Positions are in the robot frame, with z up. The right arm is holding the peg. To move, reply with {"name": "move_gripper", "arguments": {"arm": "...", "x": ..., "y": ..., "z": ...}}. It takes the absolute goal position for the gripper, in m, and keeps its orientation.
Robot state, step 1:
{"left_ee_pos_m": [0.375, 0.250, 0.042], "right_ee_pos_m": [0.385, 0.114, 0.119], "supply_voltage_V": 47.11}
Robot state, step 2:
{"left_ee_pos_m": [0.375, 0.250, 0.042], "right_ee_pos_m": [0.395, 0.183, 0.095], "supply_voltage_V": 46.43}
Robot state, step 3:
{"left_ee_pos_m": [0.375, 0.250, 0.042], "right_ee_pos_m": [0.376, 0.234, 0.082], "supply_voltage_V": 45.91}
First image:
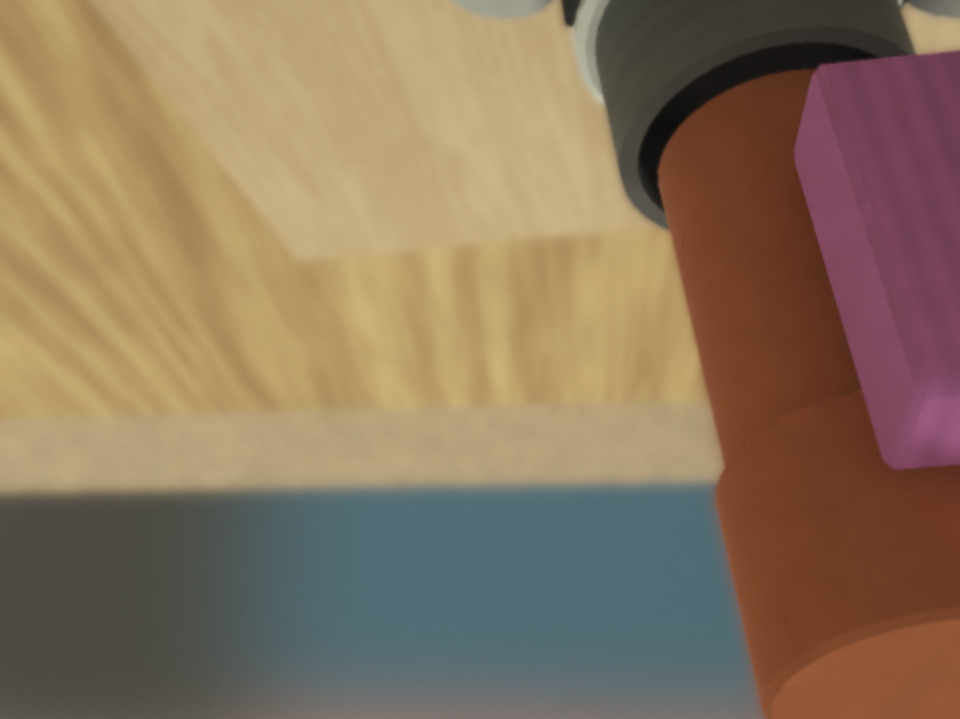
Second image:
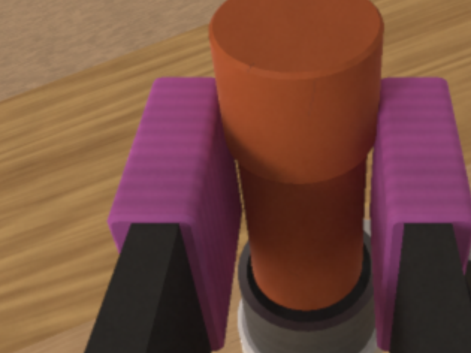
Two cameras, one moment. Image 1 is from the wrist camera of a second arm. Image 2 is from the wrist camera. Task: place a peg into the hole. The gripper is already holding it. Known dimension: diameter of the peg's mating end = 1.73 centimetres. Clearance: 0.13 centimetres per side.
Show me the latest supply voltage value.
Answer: 45.91 V
